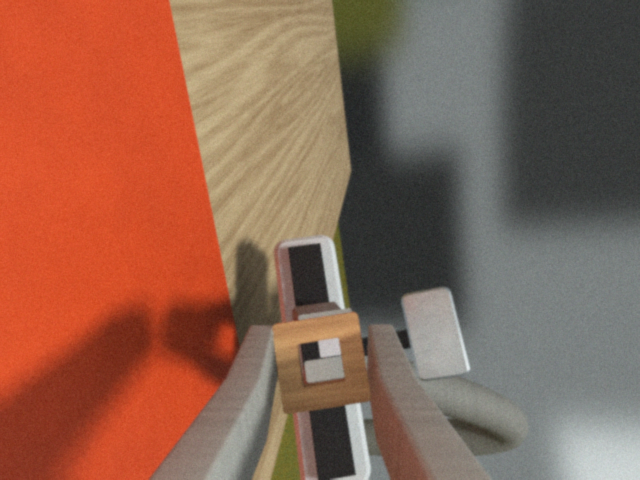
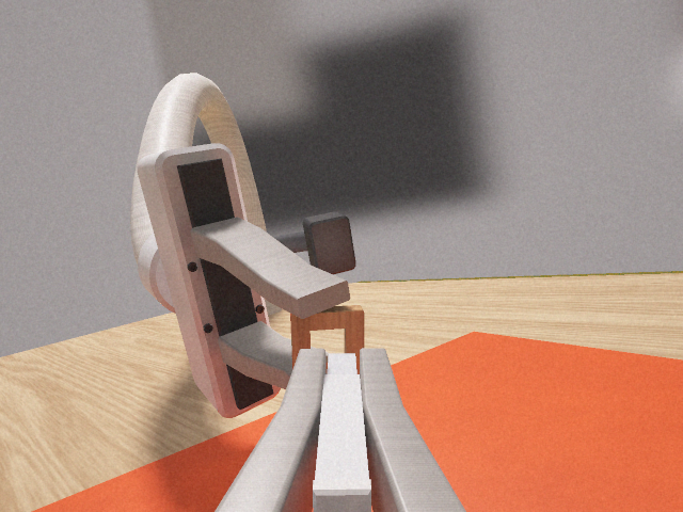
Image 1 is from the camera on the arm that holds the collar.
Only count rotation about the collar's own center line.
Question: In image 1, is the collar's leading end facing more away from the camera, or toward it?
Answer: away
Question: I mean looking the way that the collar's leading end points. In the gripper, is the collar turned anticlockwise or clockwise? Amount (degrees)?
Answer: 8 deg anticlockwise
